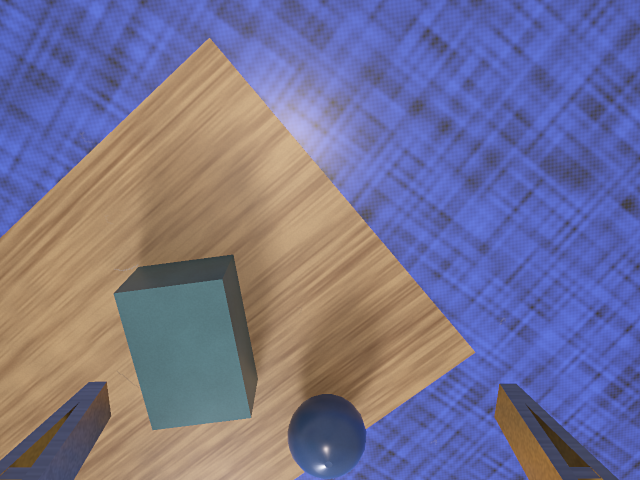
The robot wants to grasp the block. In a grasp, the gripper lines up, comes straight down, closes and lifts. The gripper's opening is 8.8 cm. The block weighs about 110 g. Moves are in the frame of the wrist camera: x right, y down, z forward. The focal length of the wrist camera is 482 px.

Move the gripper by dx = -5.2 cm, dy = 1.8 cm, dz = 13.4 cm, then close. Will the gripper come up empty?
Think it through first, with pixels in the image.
Open fingertips: [121, 345] and [296, 346]
Their height above the table: 1.6 cm
Way in: clear.
The fingers overlap it by 1.7 cm from their tips.
Width at the pads: 5.0 cm
Once gripped, the pads press on it about 10° from head-on.
Weight: about 110 g
Center of mass: [193, 340], 0.3 cm horizontally from the middle of where it's gripped
The pads can hold that.
Answer: No.

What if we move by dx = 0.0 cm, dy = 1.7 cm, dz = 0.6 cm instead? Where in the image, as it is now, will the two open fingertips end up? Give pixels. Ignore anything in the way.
[119, 464] and [488, 463]

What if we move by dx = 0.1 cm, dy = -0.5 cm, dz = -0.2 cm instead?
[109, 379] and [505, 380]
